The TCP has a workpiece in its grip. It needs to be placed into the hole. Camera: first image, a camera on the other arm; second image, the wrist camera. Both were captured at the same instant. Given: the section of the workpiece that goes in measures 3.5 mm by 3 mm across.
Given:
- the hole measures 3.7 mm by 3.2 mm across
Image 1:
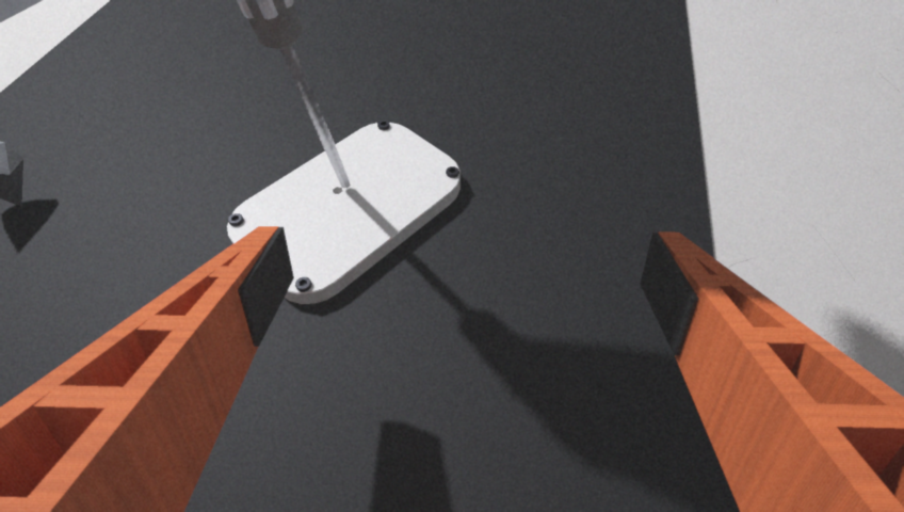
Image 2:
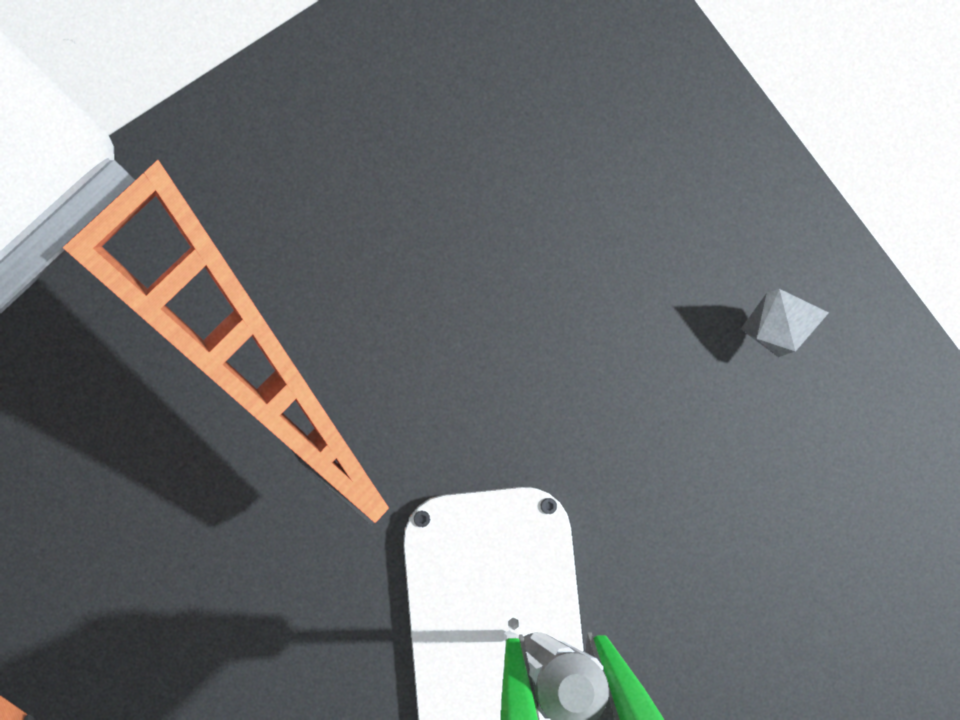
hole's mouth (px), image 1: [337, 190]
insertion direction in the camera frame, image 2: [-0.08, 0.10, 0.99]
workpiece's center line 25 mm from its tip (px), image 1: [323, 131]
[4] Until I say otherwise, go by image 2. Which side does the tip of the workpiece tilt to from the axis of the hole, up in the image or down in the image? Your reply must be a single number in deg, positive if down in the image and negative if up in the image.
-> 8
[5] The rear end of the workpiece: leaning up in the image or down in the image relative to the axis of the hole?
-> up
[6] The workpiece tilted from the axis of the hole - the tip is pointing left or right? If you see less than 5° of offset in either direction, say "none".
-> none
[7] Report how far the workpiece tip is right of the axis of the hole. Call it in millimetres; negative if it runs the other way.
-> -1.3
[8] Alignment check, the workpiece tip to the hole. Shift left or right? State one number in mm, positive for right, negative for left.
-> 1.3
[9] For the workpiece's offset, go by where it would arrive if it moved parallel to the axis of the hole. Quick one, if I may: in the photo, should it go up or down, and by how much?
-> Up, 2.9 mm
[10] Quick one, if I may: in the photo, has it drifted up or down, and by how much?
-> Down, 2.9 mm
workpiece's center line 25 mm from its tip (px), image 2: [519, 644]
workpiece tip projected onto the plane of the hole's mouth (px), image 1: [346, 188]
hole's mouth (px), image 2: [513, 623]
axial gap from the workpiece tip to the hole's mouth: 1.7 mm
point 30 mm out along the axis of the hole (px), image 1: [319, 117]
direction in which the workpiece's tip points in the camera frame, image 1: [0.08, 0.49, 0.87]
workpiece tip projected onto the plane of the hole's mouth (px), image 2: [508, 634]
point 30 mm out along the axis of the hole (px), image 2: [529, 651]
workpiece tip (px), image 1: [346, 184]
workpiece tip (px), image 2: [509, 636]
